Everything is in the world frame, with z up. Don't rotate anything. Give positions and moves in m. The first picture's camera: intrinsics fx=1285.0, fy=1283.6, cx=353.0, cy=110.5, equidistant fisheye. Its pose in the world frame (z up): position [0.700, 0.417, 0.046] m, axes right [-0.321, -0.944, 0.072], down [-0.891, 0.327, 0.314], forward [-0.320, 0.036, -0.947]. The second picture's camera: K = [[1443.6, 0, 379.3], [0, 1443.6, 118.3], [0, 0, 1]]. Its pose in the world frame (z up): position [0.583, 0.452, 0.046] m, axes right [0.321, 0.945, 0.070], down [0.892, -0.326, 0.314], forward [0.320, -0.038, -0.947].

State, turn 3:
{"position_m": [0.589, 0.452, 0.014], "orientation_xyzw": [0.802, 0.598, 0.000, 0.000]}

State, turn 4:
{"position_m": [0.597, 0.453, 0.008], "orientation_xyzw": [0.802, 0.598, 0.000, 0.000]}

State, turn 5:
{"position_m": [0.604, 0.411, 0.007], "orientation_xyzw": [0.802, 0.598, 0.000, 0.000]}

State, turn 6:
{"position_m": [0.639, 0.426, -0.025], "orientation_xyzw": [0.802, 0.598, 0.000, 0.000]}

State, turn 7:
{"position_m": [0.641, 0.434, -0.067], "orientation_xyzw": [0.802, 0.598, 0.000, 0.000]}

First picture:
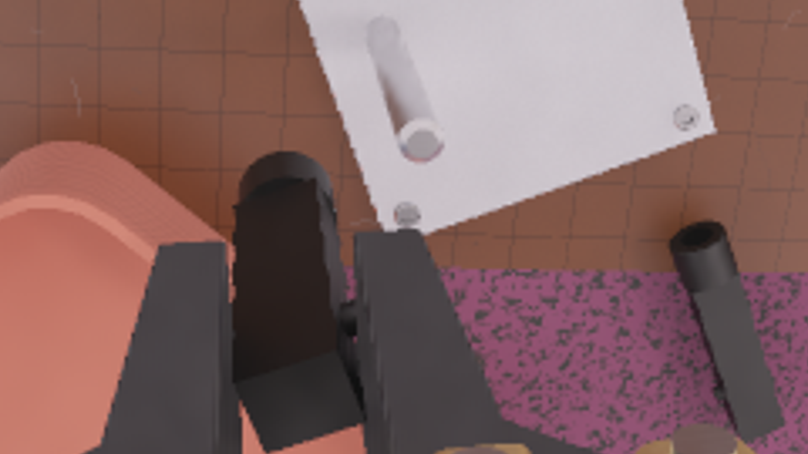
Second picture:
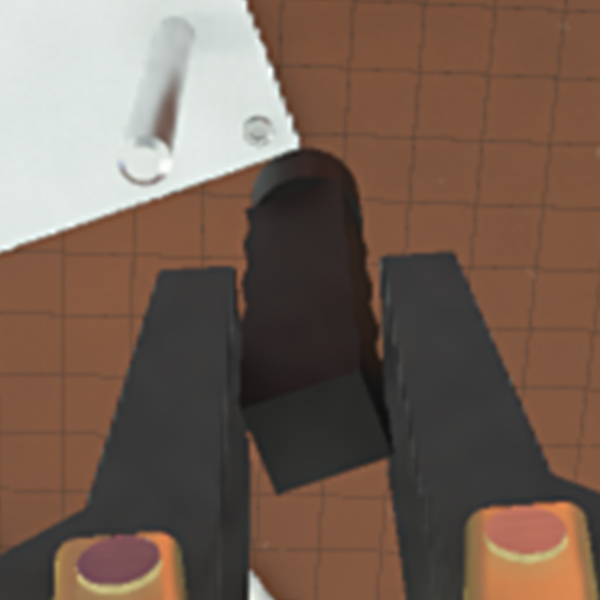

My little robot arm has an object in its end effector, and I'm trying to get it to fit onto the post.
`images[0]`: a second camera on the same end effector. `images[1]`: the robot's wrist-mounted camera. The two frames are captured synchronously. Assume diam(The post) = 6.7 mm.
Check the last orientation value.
[0.802, 0.598, 0.000, 0.000]
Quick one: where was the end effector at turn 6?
[0.639, 0.426, -0.025]
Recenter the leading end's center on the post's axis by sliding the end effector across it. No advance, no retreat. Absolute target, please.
[0.636, 0.415, -0.067]
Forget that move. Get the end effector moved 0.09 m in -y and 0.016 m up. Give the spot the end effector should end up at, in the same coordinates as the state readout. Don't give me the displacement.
[0.641, 0.344, -0.051]
